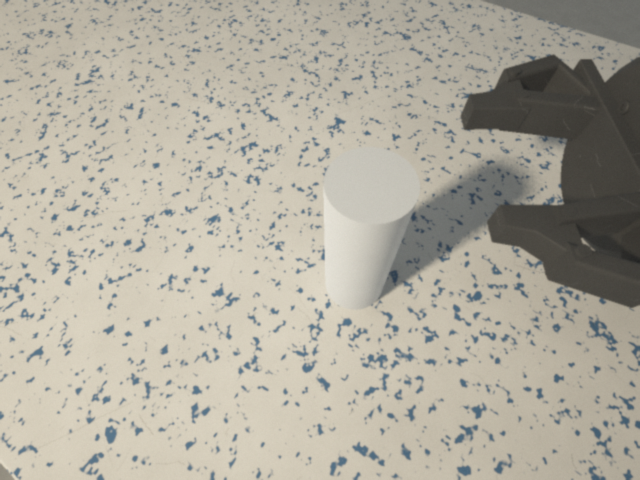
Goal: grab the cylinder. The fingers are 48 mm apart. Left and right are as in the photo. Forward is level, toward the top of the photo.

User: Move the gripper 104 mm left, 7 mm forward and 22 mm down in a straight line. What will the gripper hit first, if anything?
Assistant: The cylinder
